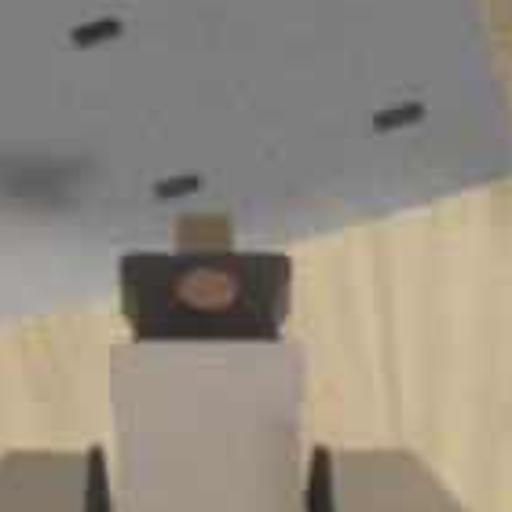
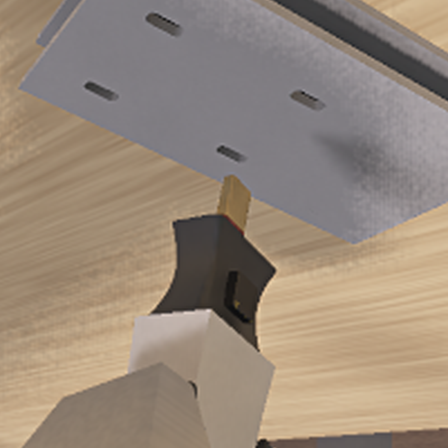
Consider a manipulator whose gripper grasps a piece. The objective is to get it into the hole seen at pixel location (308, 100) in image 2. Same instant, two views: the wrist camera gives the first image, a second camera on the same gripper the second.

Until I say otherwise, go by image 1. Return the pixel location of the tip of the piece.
(204, 221)
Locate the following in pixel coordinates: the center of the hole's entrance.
(175, 187)
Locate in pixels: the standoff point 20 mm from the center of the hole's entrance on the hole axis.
(156, 307)
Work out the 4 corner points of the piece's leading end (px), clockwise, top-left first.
(176, 213), (232, 212), (232, 228), (177, 229)
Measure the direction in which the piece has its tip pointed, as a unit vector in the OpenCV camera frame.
[0.00, -0.42, 0.91]
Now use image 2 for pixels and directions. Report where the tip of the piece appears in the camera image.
(238, 185)
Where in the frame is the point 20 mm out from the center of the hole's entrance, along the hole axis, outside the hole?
(299, 217)
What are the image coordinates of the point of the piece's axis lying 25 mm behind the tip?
(203, 355)
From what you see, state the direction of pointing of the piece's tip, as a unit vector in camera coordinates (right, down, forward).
[0.22, -0.74, 0.64]
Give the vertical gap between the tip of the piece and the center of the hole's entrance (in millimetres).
16 mm
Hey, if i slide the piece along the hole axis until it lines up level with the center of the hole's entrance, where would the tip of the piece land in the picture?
(249, 97)
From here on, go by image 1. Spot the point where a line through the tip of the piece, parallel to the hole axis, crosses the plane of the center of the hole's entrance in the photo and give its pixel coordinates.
(215, 130)
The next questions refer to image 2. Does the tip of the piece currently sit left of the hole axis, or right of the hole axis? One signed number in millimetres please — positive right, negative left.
-9
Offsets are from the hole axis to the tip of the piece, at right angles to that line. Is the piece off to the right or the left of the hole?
It's off to the left.
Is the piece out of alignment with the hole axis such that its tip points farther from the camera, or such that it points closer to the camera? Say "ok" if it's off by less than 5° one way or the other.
ok
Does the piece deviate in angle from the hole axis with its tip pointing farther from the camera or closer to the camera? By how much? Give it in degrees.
farther, 3.5°
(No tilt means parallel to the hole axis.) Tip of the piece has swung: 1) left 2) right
2
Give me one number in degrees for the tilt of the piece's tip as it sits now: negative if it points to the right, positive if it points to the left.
-3.1°
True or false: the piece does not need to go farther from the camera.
True
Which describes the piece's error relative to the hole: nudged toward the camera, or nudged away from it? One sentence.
It's nudged away from the camera.
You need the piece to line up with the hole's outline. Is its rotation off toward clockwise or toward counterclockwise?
It's off toward clockwise.
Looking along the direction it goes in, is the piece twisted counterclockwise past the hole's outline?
No.
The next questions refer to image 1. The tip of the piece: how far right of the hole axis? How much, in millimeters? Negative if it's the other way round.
3
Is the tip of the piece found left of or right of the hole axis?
right
